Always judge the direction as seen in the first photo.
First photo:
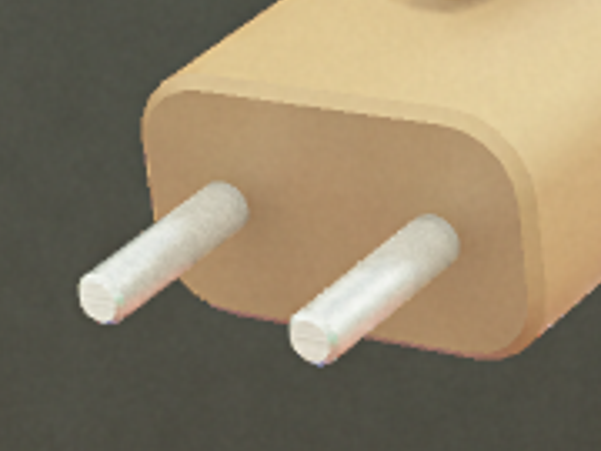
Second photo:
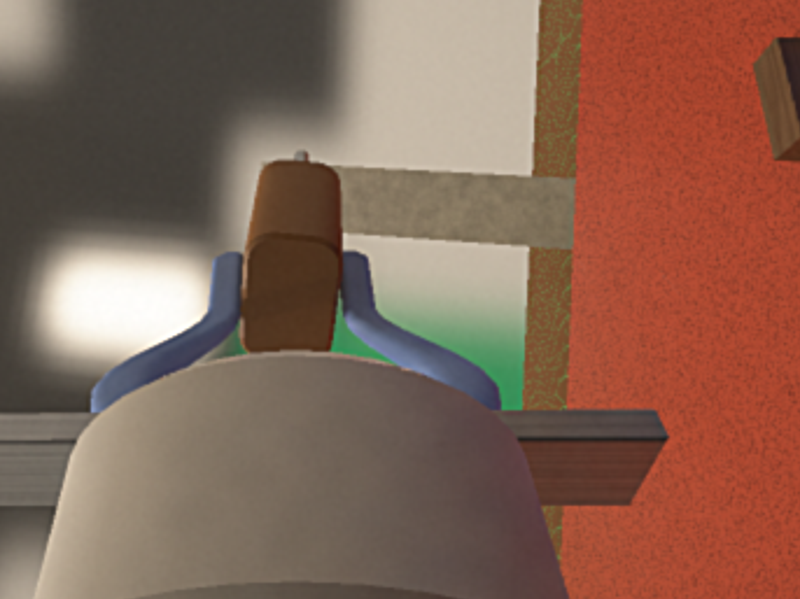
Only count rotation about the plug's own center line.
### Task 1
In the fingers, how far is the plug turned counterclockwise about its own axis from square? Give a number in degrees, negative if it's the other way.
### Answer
5.5
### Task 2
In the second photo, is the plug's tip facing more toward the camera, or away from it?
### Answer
away
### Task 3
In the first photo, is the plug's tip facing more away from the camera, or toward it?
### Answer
toward
